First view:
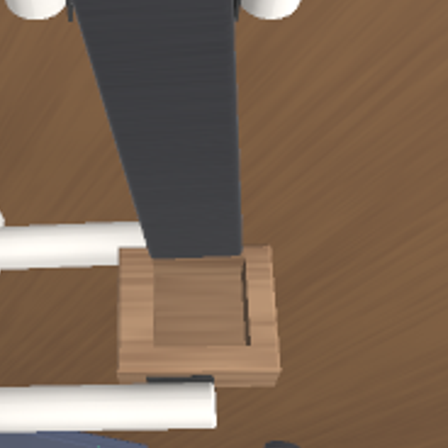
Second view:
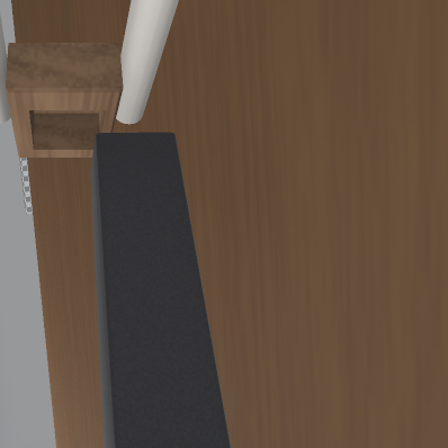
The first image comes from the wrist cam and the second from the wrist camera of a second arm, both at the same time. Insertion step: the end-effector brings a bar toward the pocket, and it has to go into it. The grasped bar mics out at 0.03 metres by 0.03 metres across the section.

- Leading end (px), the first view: (194, 214)
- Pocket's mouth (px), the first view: (200, 299)
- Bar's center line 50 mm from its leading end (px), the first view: (182, 141)
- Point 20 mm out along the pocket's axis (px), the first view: (201, 278)
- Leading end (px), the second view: (129, 154)
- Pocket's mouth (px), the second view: (68, 131)
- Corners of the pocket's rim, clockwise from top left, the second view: (29, 110), (108, 110), (100, 149), (33, 149)
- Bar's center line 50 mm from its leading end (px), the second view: (142, 276)
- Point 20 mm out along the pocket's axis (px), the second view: (68, 174)
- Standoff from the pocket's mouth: 11.7 mm
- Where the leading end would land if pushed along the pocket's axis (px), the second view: (127, 130)
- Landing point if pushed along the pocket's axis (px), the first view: (194, 228)
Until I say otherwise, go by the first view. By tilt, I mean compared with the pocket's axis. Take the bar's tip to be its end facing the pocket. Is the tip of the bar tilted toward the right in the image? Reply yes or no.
yes
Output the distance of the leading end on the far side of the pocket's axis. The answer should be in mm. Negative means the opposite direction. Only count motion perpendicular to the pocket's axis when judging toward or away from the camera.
+24.7
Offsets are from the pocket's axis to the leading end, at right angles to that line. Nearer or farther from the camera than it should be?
farther
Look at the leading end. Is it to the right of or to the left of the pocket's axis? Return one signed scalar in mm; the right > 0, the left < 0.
-3.0
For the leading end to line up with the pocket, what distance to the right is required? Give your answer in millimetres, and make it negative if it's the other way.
+3.0
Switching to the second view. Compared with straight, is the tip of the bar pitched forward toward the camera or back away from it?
The tip is pitched back away from the camera.
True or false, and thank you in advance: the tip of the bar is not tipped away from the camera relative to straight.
False
